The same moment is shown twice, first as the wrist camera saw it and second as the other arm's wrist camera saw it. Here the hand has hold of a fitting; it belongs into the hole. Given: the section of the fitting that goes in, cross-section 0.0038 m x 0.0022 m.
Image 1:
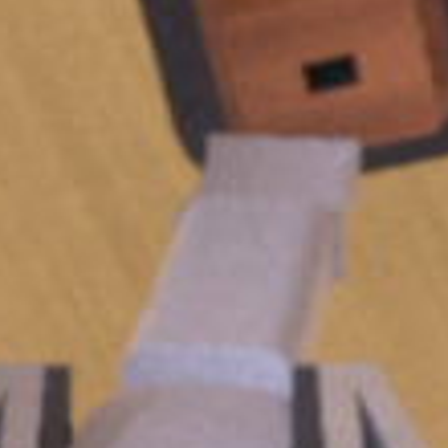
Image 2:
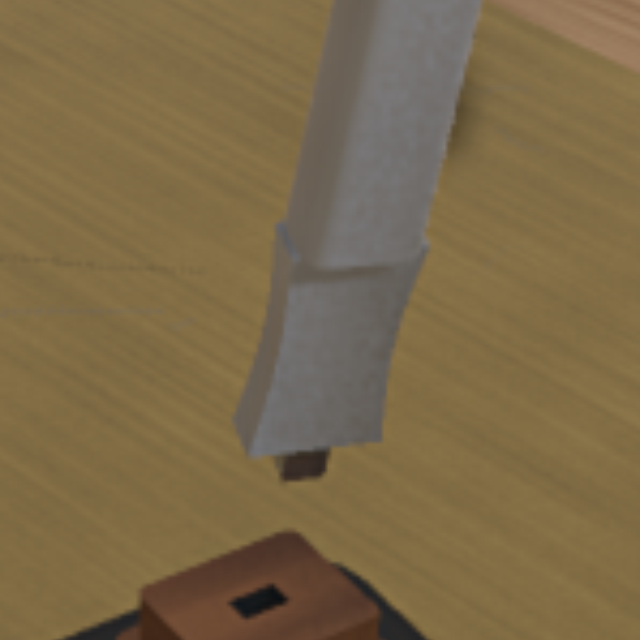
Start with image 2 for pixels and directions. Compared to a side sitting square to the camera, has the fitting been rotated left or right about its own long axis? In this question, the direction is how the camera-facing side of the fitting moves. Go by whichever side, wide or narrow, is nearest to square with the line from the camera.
right
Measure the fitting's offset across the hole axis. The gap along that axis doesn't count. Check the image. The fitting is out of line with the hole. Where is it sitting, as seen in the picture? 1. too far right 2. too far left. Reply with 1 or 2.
1
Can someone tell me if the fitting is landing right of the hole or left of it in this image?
It's landing right of it.
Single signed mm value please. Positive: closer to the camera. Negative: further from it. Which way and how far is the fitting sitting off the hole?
-2.5
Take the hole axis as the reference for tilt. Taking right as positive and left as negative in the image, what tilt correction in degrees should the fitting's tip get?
8.6°
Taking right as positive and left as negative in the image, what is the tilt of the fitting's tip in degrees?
-8.6°
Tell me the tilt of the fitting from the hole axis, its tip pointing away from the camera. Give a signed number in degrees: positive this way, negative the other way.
7.7
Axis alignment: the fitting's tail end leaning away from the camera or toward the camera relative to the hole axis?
toward
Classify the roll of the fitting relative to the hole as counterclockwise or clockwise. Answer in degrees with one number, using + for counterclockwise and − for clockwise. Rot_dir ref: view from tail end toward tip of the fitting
-14.1
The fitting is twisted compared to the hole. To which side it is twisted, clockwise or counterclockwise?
Clockwise
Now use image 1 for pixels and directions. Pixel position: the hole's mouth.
[330, 74]
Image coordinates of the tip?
[287, 150]
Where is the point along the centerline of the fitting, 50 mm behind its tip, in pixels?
[216, 379]
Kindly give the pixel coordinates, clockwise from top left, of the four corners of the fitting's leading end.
[267, 137], [308, 139], [308, 162], [267, 160]
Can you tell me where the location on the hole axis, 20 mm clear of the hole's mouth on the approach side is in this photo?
[337, 187]
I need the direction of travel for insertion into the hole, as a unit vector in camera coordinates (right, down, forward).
[0.02, -0.51, 0.86]
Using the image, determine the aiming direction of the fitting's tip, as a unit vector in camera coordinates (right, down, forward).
[0.12, -0.34, 0.93]
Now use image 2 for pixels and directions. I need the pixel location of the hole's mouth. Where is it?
[259, 601]
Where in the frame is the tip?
[297, 472]
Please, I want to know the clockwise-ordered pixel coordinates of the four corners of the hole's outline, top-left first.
[227, 602], [272, 583], [290, 601], [245, 620]
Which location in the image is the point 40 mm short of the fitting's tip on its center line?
[389, 78]
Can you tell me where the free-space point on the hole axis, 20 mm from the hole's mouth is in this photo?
[263, 394]
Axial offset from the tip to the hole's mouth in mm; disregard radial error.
10.9 mm
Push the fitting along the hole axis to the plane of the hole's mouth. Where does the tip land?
[294, 582]
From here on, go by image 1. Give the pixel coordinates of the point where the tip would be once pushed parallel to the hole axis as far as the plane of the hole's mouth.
[286, 90]
